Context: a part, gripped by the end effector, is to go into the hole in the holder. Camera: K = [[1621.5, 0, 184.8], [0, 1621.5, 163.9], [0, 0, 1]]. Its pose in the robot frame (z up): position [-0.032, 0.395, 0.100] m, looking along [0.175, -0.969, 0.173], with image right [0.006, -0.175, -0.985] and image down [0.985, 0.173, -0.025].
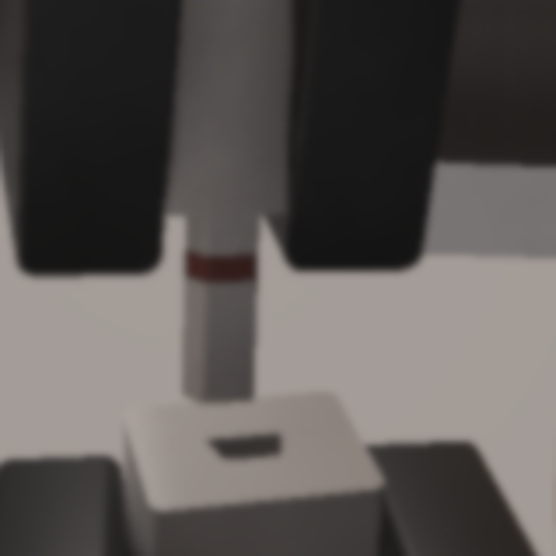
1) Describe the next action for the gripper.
Tilt the part's rear end 12° toward the viewer, pivoting on its tip. Turn it 7° clockwise, as seen from its rear end. Move the part 1.9 mm to the right and 3.3 mm away from the viewer. Then slide it straight in.

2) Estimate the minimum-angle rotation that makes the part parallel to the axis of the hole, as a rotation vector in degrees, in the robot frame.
[0, -1, -12]

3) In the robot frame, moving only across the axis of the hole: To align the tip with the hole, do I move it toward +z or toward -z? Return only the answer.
-z

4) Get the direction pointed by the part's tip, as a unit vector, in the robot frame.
[1.00, 0.03, 0.03]
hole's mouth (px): (248,446)
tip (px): (221,397)
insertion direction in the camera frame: [0.00, 0.93, 0.35]
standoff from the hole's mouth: 5.8 mm
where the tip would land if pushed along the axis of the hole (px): (221,470)
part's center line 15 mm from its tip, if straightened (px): (223,197)
